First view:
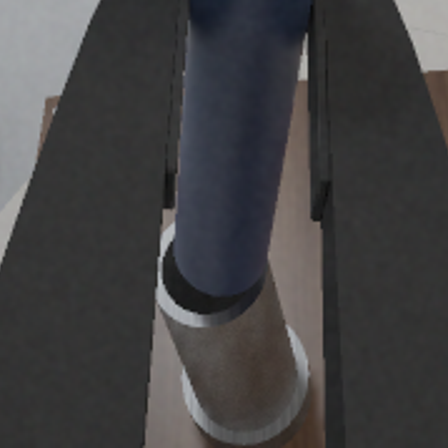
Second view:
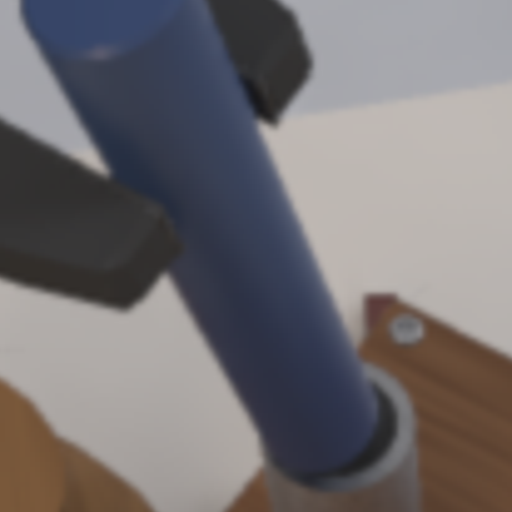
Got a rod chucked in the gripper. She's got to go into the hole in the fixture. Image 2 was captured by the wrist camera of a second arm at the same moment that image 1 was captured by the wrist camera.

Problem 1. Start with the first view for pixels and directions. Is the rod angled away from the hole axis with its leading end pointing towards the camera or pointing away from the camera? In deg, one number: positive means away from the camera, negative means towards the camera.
5
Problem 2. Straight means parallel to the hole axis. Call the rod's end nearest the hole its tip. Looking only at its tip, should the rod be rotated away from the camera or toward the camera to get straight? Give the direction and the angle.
Toward the camera, 5°
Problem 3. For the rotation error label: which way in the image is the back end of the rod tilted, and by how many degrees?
Right, 12°
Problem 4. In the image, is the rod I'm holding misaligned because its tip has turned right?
No
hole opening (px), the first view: (208,265)
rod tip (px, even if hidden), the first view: (220,250)
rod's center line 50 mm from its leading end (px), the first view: (242,61)
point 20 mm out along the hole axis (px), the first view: (186,200)
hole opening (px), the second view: (335,423)
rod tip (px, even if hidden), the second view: (318,416)
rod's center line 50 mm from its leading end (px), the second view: (215,211)
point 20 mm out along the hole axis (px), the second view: (323,324)
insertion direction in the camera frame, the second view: [0.13, 0.72, 0.68]
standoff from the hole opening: 0.0049 m
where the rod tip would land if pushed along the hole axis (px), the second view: (321,438)
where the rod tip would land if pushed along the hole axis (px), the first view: (225,266)
